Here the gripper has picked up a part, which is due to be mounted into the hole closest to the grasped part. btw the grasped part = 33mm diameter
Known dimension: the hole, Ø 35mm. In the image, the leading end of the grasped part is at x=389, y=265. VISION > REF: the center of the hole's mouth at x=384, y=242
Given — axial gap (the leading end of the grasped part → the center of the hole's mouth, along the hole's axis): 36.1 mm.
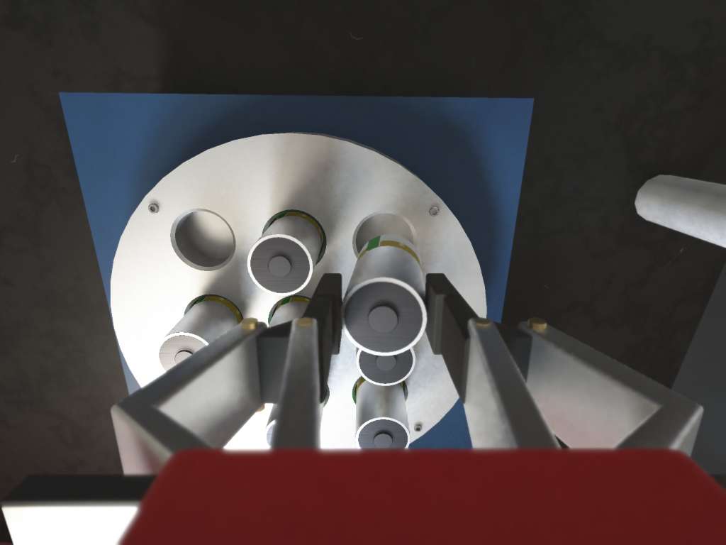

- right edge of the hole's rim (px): x=413, y=237
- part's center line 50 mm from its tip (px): x=384, y=306
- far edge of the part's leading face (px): x=394, y=293
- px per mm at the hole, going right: 1.7
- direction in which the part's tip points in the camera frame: [0.10, -0.35, 0.93]
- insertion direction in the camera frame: [0.00, -0.35, 0.94]
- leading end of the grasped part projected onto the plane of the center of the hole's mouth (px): x=385, y=245
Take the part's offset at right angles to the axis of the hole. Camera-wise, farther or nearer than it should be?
Farther
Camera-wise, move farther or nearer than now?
Nearer
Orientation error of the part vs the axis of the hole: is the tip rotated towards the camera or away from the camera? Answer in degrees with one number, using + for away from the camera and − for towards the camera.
1
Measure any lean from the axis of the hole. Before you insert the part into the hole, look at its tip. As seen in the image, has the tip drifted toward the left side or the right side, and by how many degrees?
The right side, 6 degrees
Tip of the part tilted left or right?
Right
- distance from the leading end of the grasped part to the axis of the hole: 1.5 mm
